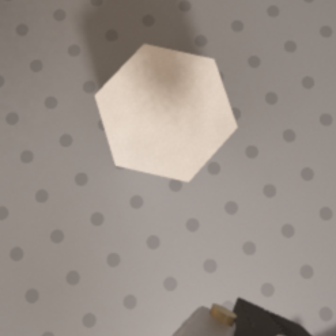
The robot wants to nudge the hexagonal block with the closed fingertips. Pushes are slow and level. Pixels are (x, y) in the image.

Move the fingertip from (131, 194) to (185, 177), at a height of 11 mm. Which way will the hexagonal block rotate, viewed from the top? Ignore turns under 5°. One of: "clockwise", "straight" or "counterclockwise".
counterclockwise
